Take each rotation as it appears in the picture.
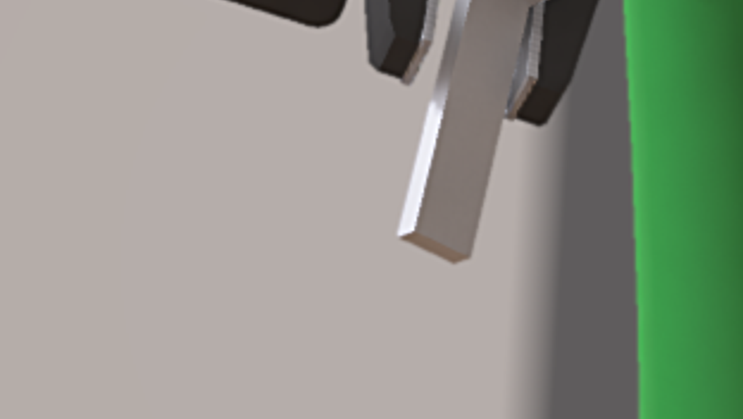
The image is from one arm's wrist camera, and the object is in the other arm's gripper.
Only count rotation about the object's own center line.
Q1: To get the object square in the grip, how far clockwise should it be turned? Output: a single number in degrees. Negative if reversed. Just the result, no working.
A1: -17.7
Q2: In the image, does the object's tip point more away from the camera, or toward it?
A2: toward
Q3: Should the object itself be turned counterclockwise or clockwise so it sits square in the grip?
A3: counterclockwise
